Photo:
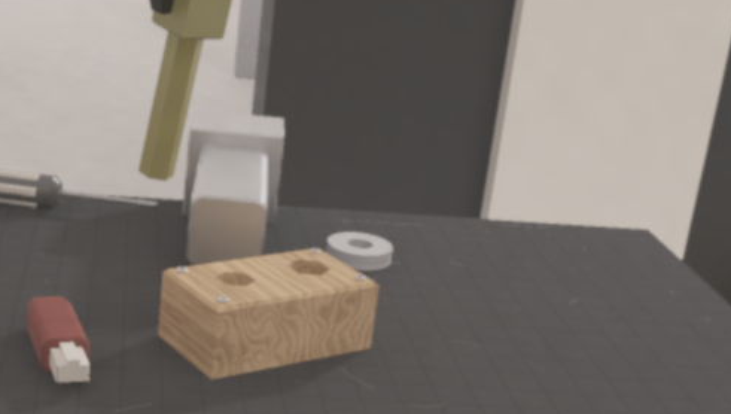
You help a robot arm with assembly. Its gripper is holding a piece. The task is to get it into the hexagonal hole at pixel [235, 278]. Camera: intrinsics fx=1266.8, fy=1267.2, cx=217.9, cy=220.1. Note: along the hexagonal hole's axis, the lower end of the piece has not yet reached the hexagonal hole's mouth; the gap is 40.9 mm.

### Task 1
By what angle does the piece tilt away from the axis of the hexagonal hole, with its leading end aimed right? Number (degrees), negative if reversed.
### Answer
-8

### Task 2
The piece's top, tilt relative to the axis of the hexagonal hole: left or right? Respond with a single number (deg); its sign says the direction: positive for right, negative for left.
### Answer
8

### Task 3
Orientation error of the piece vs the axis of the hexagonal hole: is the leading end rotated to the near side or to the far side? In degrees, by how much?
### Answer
far side, 2 degrees

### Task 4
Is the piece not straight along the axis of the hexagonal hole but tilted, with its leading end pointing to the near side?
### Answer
no

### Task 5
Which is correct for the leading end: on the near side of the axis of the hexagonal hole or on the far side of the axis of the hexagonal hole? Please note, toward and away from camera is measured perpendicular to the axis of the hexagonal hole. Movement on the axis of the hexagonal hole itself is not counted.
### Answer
near side

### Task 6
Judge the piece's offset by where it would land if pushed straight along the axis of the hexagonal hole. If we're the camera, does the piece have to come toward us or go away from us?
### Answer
away from us

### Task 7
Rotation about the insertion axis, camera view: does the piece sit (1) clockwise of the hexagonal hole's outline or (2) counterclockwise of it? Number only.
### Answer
2

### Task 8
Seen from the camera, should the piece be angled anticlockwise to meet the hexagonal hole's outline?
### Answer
No

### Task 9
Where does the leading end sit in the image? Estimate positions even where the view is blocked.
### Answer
[155, 174]

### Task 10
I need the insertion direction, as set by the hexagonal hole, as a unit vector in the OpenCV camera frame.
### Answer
[-0.08, 0.94, 0.33]

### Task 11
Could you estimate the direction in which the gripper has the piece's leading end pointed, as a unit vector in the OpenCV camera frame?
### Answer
[-0.22, 0.91, 0.36]

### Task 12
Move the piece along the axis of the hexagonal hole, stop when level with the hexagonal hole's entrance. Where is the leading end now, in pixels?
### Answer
[148, 274]
